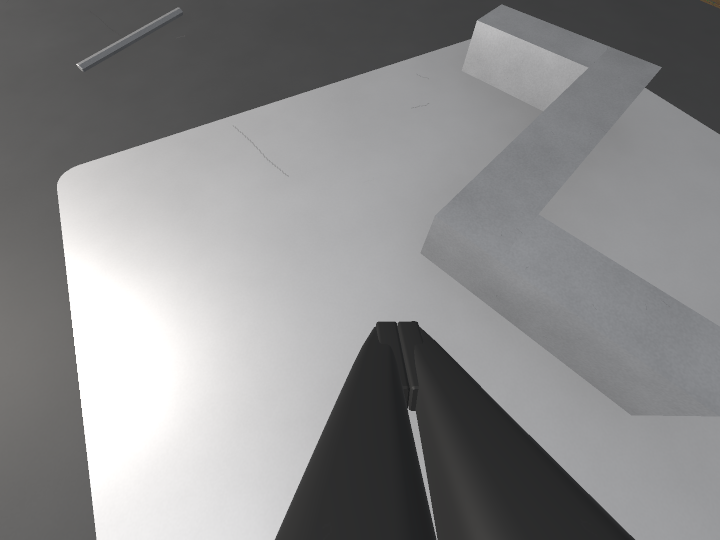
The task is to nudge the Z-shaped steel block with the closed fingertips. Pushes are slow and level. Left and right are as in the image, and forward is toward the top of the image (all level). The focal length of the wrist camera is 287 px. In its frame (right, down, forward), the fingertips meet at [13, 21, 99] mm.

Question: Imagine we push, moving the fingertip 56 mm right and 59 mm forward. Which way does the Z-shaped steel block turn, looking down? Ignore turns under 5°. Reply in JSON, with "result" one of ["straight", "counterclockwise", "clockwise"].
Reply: {"result": "straight"}
